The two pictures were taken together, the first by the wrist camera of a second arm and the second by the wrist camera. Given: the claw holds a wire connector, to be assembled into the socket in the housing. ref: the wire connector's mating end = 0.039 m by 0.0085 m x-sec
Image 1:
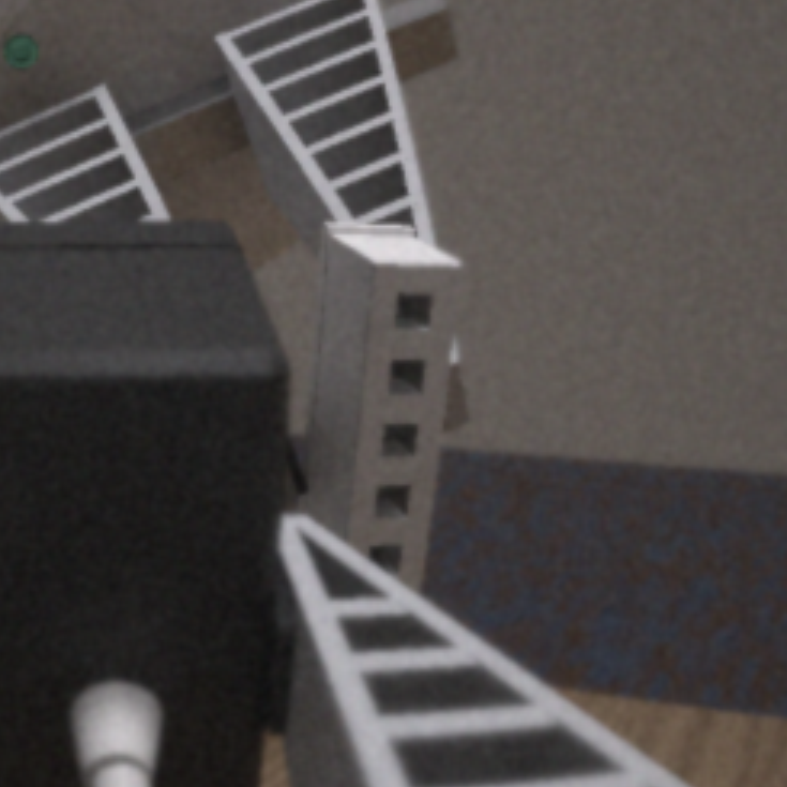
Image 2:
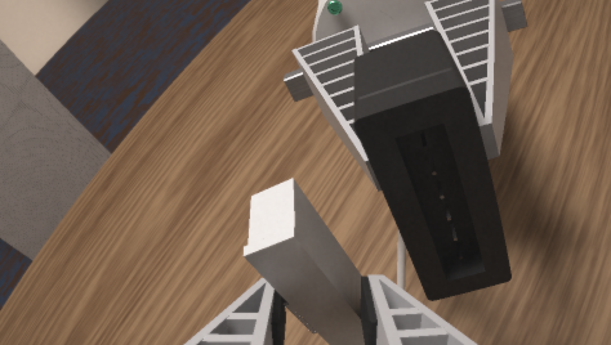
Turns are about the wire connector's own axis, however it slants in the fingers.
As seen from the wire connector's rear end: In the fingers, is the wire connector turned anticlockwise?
Yes
